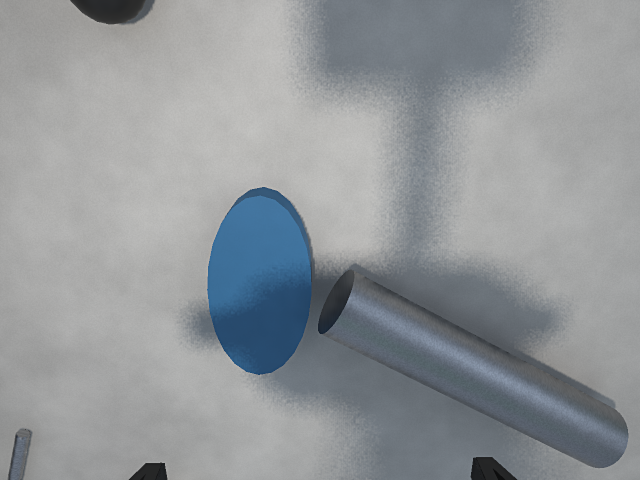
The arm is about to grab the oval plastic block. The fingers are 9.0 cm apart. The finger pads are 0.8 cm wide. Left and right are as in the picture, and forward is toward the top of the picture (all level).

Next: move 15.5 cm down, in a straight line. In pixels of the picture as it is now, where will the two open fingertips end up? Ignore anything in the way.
(243, 261) and (389, 259)

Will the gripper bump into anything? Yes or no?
Yes

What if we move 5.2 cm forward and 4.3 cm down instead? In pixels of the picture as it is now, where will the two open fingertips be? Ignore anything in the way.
(186, 251) and (448, 247)

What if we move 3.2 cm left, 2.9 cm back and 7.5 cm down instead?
(154, 387) and (345, 384)

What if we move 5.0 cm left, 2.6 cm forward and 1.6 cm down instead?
(8, 366) and (302, 361)

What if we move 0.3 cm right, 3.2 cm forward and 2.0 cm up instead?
(135, 440) and (527, 433)
